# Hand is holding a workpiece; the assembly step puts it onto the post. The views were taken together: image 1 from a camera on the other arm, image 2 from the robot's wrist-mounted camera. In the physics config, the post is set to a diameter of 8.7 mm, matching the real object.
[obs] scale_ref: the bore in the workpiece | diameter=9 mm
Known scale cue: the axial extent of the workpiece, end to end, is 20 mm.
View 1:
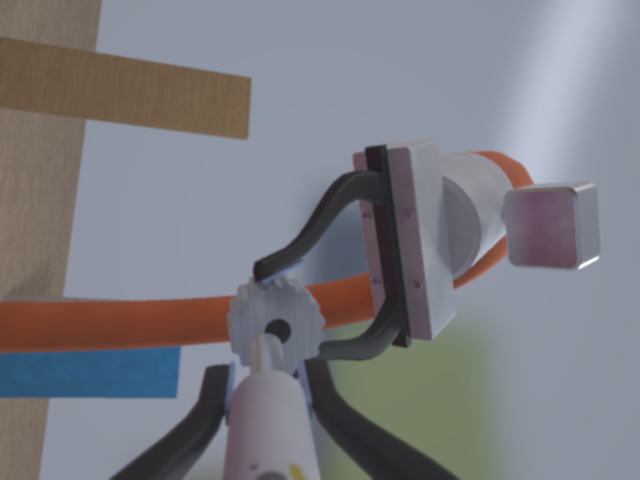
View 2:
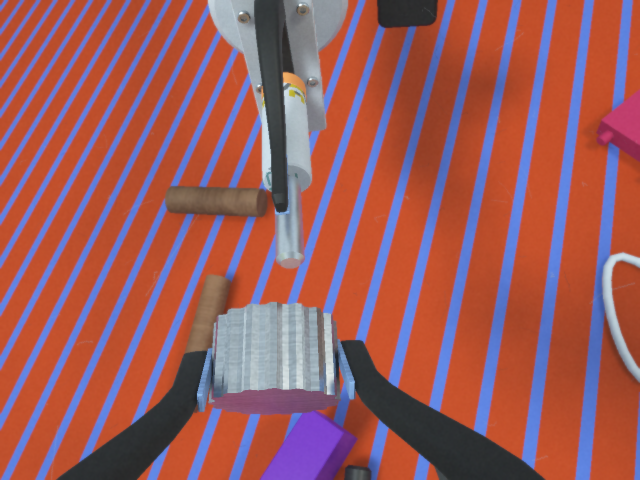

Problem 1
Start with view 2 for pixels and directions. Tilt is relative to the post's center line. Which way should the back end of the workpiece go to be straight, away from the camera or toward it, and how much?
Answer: Toward the camera, 5.1 degrees.
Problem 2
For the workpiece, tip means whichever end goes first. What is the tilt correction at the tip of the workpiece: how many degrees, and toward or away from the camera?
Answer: 5.1° away from the camera
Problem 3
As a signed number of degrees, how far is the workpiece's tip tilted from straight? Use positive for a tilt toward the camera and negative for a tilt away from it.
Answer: +5.1°
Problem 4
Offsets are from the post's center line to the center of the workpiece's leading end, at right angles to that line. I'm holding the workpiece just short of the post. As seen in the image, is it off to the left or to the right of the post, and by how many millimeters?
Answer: To the left, 4.6 mm
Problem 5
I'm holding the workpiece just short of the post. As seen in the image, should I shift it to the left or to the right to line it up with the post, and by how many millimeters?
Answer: To the right, 4.6 mm
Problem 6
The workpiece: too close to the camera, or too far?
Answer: Too close
